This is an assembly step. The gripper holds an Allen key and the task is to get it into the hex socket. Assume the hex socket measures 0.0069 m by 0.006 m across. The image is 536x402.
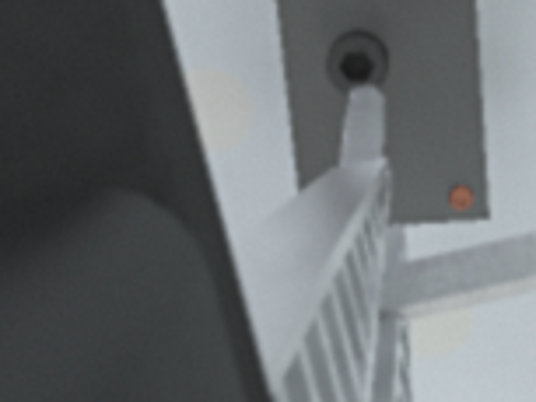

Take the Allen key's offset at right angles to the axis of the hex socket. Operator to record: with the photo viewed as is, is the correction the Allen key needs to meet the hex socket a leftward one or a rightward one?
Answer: Leftward
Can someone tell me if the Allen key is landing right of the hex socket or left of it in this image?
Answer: It's landing right of it.
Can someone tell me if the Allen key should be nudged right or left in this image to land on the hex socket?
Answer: It should be nudged left.
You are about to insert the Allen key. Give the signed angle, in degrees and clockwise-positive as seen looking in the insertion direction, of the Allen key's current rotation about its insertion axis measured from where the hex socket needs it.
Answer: -9.9°
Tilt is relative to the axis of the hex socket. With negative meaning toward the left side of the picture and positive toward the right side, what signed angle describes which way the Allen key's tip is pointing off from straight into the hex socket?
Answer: -2.9°
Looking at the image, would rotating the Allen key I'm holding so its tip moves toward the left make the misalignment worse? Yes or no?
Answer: Yes
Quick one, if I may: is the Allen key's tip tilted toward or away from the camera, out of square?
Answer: Toward
